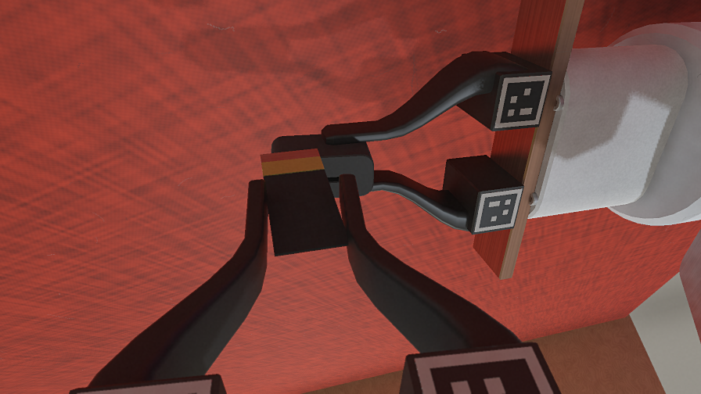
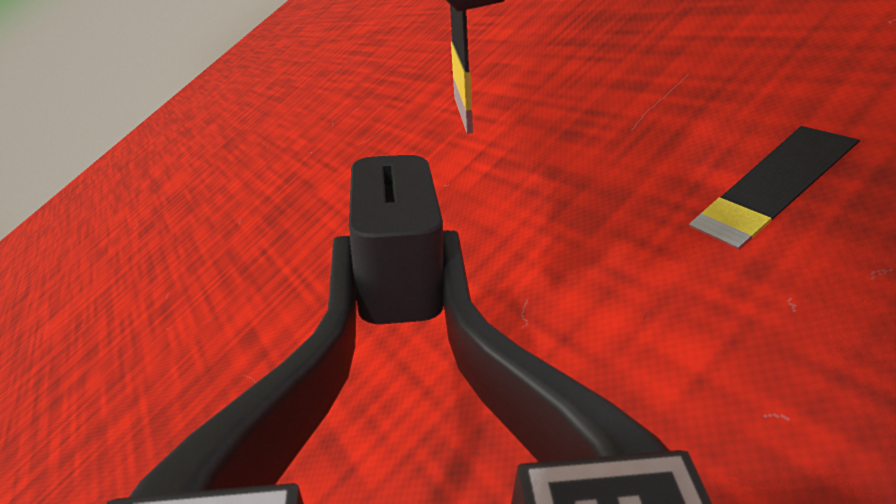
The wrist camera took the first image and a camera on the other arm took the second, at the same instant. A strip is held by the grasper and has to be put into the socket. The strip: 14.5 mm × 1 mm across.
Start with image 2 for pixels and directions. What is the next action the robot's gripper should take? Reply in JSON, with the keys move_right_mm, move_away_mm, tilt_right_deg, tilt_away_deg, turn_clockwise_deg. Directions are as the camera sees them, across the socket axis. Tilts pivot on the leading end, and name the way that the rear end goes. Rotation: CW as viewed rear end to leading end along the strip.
{"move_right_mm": -12.9, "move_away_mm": -7.0, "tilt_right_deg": 4, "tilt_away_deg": 6, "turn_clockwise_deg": 0}
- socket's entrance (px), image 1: [312, 181]
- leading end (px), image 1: [289, 153]
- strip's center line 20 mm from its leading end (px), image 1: [300, 197]
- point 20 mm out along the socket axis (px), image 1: [317, 219]
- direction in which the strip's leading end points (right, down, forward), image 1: [-0.22, -0.57, 0.79]
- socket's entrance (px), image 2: [388, 181]
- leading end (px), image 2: [463, 114]
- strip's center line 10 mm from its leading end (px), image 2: [460, 56]
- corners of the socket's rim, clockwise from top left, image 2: [382, 164], [391, 164], [395, 201], [385, 202]
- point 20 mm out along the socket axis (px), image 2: [380, 58]
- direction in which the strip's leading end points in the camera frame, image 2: [0.07, 0.78, 0.62]
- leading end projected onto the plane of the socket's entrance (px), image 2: [462, 163]
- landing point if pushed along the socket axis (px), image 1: [288, 138]
